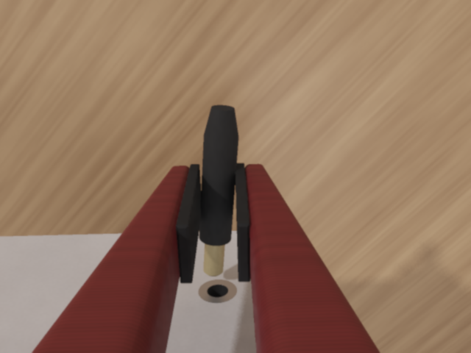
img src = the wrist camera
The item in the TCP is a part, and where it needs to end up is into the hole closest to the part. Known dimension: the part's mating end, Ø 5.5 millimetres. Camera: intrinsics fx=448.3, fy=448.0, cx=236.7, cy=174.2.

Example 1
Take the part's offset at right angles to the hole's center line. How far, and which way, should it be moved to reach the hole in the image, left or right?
1 mm right
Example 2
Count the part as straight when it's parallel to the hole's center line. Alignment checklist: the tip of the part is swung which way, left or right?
left
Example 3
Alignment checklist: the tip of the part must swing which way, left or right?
right
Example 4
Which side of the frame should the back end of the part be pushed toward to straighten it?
Left
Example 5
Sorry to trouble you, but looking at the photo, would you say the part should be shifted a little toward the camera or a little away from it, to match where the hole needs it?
toward
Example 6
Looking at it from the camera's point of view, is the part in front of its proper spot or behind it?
behind
